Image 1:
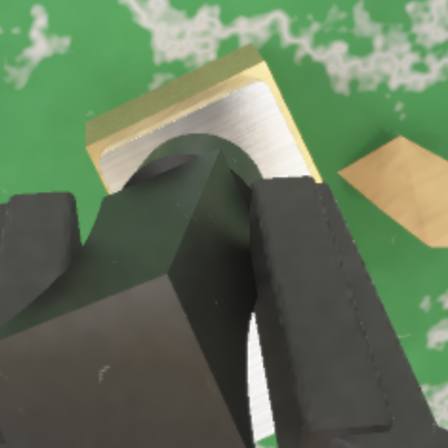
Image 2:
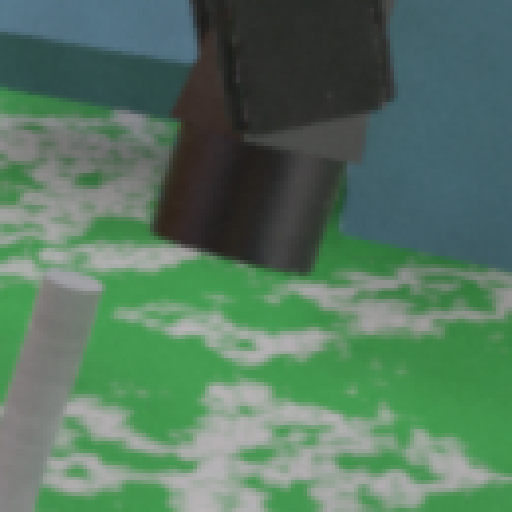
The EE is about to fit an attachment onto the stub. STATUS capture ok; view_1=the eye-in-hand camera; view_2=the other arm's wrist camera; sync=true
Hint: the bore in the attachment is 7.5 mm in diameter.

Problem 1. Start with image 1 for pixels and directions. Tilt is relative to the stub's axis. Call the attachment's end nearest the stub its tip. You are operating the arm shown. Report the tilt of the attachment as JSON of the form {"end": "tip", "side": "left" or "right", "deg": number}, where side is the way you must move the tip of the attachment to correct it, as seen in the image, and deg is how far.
{"end": "tip", "side": "left", "deg": 9}
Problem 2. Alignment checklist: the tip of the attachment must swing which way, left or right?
left
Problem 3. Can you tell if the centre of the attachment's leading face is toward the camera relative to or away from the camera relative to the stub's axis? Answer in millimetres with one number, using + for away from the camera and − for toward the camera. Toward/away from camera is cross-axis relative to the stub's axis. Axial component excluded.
-15.7
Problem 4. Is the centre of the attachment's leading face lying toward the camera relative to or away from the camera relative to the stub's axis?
toward
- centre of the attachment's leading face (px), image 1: [199, 199]
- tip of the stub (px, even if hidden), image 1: [207, 289]
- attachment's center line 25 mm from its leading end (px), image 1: [170, 269]
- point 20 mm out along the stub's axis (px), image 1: [215, 357]
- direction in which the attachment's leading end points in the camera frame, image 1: [0.14, -0.07, 0.99]
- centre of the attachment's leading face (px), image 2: [229, 252]
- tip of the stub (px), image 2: [74, 279]
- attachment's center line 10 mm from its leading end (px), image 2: [255, 165]
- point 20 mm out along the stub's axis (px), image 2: [126, 111]
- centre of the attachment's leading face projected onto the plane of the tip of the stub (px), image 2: [209, 310]
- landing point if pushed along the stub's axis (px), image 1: [198, 185]
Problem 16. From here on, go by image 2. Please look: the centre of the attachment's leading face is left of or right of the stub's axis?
right
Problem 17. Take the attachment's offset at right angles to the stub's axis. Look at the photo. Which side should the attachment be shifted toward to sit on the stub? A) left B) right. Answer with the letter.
A
